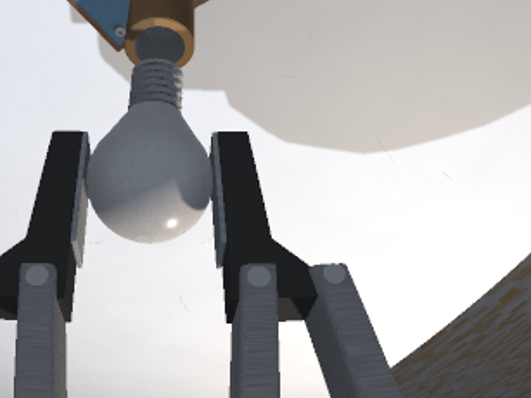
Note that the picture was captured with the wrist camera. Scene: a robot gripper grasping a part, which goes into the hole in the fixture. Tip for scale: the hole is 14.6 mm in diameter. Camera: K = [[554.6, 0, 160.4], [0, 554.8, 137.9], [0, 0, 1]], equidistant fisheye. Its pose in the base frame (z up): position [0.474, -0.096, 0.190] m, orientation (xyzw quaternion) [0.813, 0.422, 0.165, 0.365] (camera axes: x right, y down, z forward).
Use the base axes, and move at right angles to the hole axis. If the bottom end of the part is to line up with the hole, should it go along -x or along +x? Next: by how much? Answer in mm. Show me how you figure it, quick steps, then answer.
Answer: Move right ≈ 0.0 mm, along [0.63, 0.77, 0.00]
Move farther from the camera ≈ -0.3 mm, along [0.77, -0.63, 0.00]
x: 0.0 × 0.63 + -0.3 × 0.77 = -0.2 mm
Answer: -x, 0.2 mm
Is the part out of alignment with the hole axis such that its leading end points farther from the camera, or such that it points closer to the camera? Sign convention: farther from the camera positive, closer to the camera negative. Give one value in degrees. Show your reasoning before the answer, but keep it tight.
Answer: If it were straight, the part would be seen about 41° from end-on
It's seen about 53° from end-on
Its tail end leans 53 - 41 = 12° farther from the camera, so its leading end points closer to the camera
Answer: -12
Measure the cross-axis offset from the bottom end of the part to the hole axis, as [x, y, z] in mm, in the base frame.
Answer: [-0.2, 0.1, 0.0]
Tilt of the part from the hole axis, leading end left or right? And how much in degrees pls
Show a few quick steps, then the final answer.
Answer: Leading end at [157, 73]
30 mm back along its center line: [150, 173]
If it were straight, that would be at [151, 158]
The difference has a component of 0.5 px left
At about 4.27 px/mm, that's 0.5 / 4.27 = 0.1 mm
Its tail end leans asin(0.1 / 30) = 0° that way
Answer: 0°
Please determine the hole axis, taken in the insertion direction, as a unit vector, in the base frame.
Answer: [0.00, 0.00, -1.00]
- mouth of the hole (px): [159, 47]
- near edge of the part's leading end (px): [158, 57]
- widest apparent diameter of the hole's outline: 52 px
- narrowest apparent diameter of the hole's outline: 41 px
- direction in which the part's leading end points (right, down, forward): [0.05, -0.86, 0.50]
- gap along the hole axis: 11.0 mm
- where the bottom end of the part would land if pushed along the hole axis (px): [159, 47]
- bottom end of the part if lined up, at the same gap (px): [157, 72]
